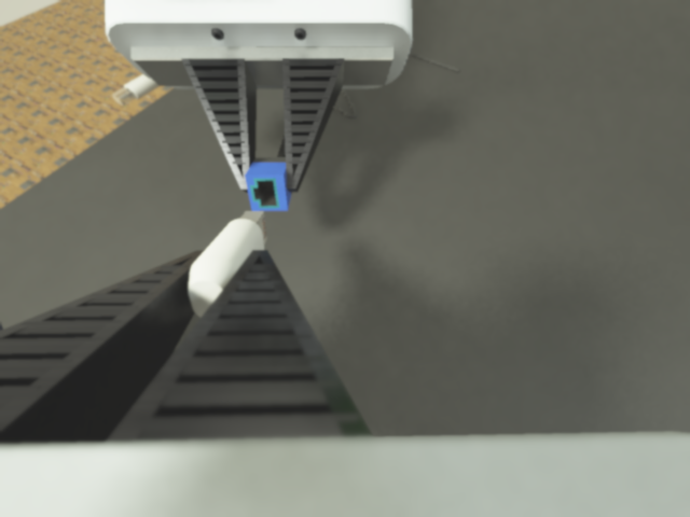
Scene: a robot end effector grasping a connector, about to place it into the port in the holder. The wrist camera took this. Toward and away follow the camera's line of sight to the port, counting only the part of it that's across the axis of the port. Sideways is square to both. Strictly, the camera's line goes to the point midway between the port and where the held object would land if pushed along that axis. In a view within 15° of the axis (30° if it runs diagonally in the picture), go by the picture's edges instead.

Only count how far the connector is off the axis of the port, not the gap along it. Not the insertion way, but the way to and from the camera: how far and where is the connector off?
1.6 mm too far from the camera
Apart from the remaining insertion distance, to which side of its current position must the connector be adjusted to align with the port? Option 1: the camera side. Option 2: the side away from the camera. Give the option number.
1
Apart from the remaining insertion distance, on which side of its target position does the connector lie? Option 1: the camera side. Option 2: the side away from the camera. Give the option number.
2
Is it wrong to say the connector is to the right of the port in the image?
No
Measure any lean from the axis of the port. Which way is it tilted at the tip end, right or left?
right
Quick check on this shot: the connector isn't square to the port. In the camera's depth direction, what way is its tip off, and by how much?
Away from the camera, 8°
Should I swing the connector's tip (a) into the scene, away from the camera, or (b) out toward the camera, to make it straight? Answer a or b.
b
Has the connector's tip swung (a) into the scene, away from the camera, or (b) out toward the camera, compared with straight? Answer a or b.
a
